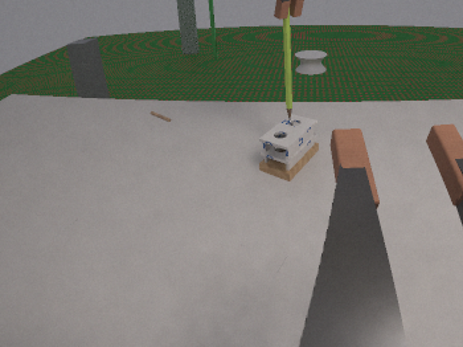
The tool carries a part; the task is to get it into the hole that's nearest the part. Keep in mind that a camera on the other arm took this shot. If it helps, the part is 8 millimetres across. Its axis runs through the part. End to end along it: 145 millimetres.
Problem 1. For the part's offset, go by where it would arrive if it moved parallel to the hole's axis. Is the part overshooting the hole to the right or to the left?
left
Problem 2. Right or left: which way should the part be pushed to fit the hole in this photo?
It should be pushed to the right.
